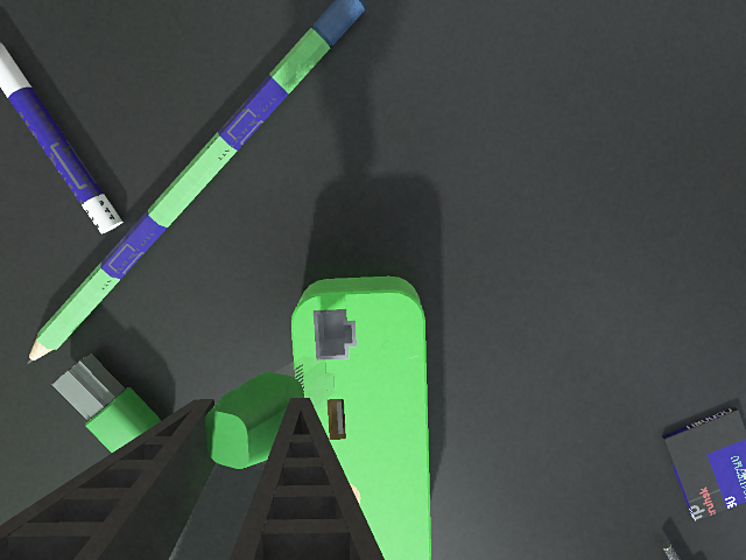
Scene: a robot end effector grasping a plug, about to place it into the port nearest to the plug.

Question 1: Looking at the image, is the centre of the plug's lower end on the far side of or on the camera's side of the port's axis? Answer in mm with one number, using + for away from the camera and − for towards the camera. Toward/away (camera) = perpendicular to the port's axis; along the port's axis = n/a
8
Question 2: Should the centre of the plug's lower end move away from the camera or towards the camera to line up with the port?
Towards
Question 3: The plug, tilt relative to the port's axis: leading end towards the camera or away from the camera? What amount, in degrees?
Towards, 7 degrees
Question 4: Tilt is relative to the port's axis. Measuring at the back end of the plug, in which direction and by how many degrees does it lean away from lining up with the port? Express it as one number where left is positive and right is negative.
+24°
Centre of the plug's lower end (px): (315, 379)
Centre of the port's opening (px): (331, 334)
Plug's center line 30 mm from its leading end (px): (239, 430)
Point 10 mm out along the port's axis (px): (328, 346)
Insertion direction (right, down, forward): [0.00, -0.21, 0.98]
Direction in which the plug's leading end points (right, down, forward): [0.43, -0.19, 0.88]
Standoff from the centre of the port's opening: 13 mm
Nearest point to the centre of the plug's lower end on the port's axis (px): (327, 350)
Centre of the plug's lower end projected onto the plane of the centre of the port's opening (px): (320, 361)
